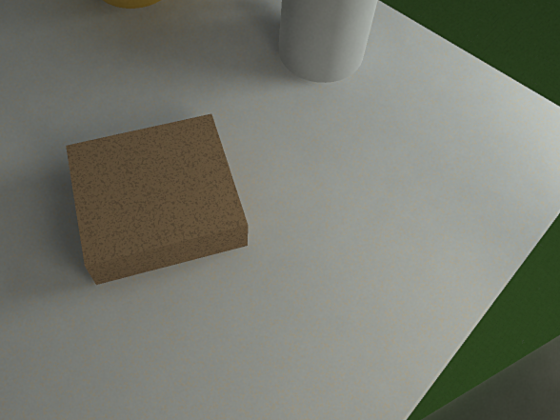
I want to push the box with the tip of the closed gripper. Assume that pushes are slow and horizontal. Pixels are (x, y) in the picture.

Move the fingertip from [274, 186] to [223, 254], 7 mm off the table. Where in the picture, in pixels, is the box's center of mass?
[156, 195]

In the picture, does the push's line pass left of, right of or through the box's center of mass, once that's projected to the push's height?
Right of it

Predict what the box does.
It slides, and turns clockwise by about 25° (seen from above).
